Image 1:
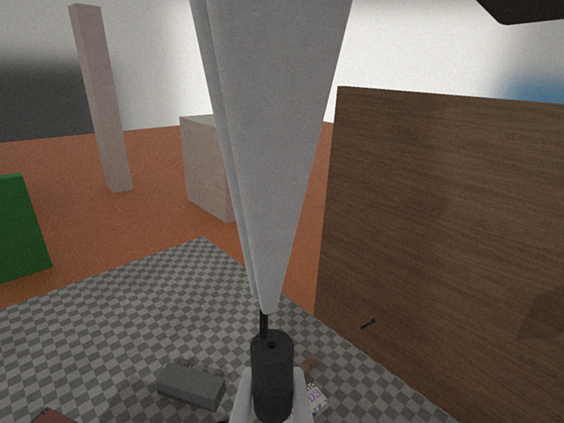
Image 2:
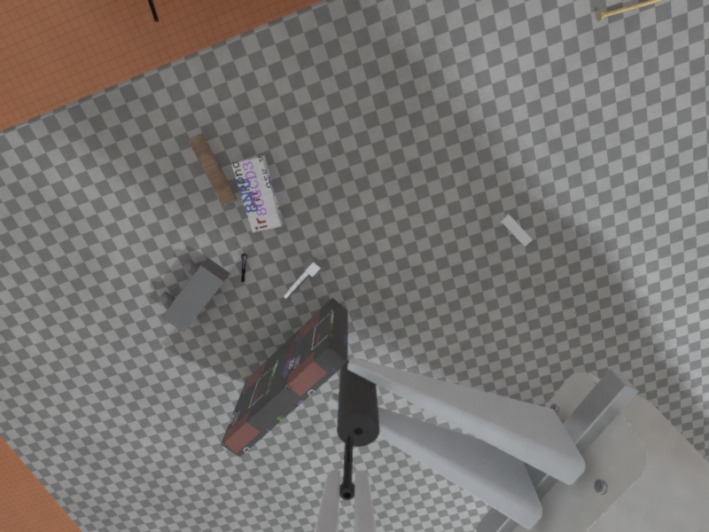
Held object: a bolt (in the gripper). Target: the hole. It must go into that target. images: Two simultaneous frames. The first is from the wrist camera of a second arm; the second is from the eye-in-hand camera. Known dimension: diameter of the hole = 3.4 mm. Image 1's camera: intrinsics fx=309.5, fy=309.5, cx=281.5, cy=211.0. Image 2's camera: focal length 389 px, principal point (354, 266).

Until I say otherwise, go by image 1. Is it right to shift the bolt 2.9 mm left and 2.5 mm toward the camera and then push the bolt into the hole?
Not yet. That move goes the wrong way. Move the bolt 2.9 mm right and 2.5 mm toward the camera. Then push it straight in.
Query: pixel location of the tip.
(263, 336)
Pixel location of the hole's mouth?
(271, 344)
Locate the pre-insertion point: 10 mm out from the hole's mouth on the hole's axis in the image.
(271, 323)
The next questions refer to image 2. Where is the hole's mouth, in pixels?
(358, 431)
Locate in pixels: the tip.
(348, 438)
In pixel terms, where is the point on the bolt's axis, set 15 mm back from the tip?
(347, 474)
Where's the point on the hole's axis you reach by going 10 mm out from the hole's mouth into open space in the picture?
(358, 454)
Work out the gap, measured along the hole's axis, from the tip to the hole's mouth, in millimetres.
1.7
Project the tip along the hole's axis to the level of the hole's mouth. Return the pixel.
(349, 435)
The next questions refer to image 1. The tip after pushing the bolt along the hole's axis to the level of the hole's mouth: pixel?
(263, 339)
